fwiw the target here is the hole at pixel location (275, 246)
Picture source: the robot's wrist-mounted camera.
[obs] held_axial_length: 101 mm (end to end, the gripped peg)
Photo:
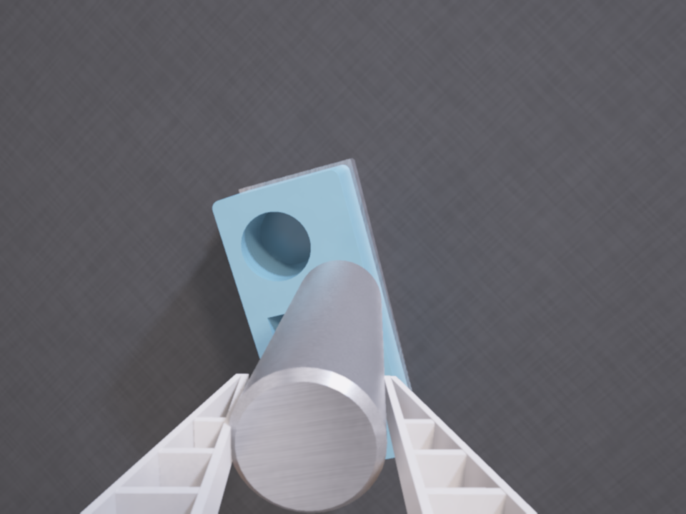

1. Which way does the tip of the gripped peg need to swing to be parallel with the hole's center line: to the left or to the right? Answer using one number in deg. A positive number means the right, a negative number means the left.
2.7

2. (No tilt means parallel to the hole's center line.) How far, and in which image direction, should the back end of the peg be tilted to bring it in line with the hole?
2.7° to the left

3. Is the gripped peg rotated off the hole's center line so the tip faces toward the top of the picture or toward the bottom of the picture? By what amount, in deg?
down, 0.6°

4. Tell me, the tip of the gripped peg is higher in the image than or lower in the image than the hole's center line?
lower

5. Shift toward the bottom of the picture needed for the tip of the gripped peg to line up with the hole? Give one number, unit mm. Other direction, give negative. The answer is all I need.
-7

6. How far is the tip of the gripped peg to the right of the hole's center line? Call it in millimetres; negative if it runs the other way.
39
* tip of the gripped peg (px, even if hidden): [339, 299]
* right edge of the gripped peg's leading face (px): [376, 300]
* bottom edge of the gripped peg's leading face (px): [339, 334]
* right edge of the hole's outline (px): [311, 247]
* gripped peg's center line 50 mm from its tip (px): [328, 348]
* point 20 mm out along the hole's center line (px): [265, 255]
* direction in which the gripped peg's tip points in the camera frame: [0.06, -0.21, 0.98]
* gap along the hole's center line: 62 mm
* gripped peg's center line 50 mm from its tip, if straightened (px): [320, 350]
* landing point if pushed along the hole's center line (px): [353, 263]
